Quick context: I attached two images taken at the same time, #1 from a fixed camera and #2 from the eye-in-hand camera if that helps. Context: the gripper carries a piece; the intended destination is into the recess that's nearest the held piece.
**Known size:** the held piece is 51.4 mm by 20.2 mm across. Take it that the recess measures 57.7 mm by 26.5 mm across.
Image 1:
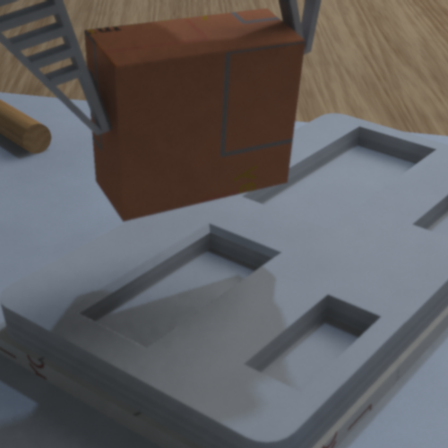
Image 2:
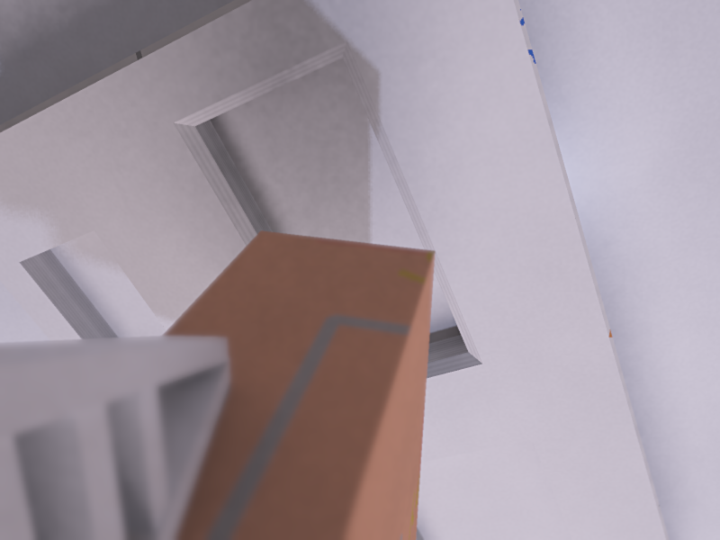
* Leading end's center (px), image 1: (194, 182)
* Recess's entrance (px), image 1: (181, 278)
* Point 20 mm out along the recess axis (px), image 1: (176, 221)
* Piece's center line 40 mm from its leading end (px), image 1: (197, 51)
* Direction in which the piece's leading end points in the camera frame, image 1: [-0.13, 0.71, 0.69]
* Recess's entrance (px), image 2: (341, 254)
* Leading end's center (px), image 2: (350, 407)
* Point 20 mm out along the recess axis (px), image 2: (322, 320)
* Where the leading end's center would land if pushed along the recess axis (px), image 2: (369, 295)
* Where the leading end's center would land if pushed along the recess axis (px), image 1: (199, 263)
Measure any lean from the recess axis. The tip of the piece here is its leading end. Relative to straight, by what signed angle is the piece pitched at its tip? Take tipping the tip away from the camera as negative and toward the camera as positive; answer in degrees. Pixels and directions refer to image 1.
-7.8°
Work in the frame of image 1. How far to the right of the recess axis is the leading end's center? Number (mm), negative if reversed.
5.8
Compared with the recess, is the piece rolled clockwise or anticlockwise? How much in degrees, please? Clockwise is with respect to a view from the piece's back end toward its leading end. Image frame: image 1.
Clockwise, 23.5 degrees
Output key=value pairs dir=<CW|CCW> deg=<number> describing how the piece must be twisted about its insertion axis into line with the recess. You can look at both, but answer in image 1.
dir=CCW deg=23.5
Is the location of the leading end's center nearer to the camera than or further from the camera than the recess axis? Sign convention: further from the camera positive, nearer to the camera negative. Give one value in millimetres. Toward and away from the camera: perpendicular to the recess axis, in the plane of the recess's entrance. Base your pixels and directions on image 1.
7.8
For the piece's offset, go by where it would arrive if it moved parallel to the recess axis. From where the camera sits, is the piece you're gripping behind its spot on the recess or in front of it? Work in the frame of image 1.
Behind
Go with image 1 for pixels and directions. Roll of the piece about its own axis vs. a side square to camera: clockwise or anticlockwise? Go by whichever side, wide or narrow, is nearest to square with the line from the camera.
Anticlockwise
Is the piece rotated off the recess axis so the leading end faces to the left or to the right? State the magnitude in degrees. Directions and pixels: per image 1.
Left, 4.1 degrees
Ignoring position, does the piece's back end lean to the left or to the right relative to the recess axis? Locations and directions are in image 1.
Right
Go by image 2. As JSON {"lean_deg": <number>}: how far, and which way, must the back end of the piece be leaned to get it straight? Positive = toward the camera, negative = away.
{"lean_deg": 2.6}
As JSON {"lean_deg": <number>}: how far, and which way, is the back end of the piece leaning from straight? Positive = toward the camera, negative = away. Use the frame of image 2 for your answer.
{"lean_deg": -2.6}
